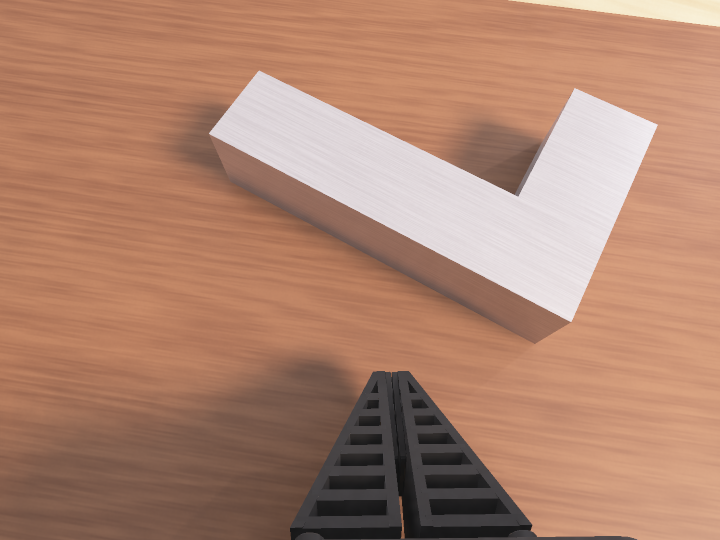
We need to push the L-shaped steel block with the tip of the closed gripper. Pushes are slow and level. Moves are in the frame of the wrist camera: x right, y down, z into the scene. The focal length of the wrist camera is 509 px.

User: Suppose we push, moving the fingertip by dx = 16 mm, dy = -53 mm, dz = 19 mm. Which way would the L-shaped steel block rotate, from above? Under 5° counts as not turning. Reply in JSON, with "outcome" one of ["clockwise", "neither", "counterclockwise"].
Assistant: {"outcome": "neither"}

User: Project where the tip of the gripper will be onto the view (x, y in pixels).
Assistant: [438, 202]
